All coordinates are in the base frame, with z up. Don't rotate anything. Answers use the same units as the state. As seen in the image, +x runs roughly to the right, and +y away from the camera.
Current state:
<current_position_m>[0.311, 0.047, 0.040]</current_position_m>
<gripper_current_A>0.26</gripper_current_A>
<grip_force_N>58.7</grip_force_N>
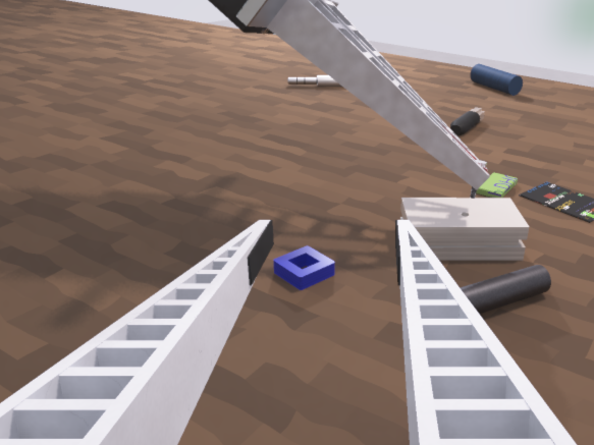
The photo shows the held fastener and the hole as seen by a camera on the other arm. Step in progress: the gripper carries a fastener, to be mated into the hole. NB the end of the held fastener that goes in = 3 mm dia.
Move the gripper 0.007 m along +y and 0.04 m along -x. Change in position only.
[-0.040, 0.007, 0.000]

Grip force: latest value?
58.7 N
